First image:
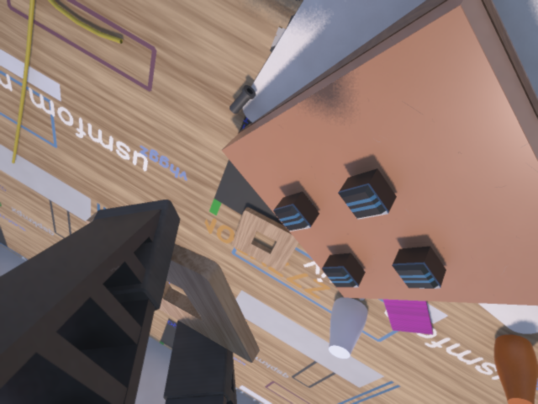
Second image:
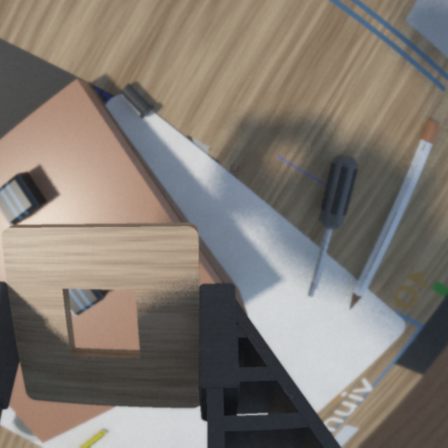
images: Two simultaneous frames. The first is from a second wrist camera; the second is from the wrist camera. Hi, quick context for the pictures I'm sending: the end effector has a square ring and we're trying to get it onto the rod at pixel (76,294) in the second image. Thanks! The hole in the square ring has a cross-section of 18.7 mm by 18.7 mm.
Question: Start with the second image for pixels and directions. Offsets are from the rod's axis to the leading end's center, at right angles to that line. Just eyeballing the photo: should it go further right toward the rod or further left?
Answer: It should go further left.

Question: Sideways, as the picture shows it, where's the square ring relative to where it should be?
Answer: Too far right

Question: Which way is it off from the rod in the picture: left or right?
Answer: Right

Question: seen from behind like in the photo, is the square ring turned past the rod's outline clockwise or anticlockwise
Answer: clockwise

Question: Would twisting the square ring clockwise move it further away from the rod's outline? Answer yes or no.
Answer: Yes

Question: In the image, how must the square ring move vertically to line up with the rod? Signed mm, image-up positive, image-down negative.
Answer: -25.7 mm
